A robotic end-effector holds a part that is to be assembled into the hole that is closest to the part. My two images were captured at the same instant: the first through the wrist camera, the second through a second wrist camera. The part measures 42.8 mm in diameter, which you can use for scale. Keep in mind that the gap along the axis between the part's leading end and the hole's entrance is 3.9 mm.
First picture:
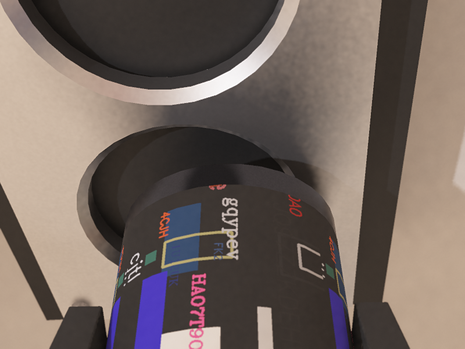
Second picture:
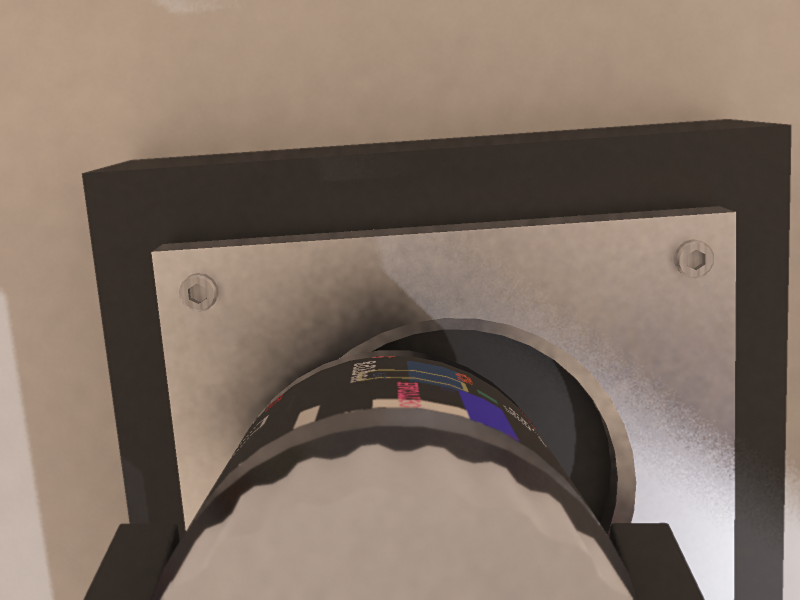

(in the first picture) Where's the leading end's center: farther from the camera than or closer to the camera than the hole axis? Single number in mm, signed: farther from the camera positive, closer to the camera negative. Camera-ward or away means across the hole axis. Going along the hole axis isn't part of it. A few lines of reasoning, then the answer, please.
The first picture: leading end at (230, 227), hole at (191, 216)
The second picture: leading end at (392, 510), hole at (454, 494)
Let g be the gap along the axis, d the offset away from the first picture's camera, and s the offset to the right in the first picture
s ≈ 8.3 mm
In the first picture it looks 1.7 mm out along the axis: 0.71 g + 0.7 d - 0.03 s = 1.7
In the second picture it looks 0.8 mm out along the axis: 0.4 g - 0.89 d - 0.2 s = 0.8
Solving: g = 3.8 mm, d = -1.1 mm
Answer: -1.1

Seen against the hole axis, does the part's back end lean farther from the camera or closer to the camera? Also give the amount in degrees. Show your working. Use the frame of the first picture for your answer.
Leading end at (230, 227)
20 mm back along its center line: (229, 313)
If it were straight, that would be at (230, 306)
The difference has a component of 7.8 px farther from the camera
At about 3.27 px/mm, that's 7.8 / 3.27 = 2.4 mm
Its back end leans asin(2.4 / 20) = 7° that way, so its leading end points closer to the camera
Answer: Farther, 7 degrees
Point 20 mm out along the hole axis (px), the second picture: (465, 566)
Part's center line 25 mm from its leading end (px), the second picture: (393, 585)
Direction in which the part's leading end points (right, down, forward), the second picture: [-0.01, -0.09, 1.00]
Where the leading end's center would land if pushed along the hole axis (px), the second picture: (392, 498)
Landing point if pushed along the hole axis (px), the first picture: (230, 214)

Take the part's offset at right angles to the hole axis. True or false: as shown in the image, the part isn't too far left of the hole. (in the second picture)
False

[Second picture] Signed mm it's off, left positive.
8.4 mm
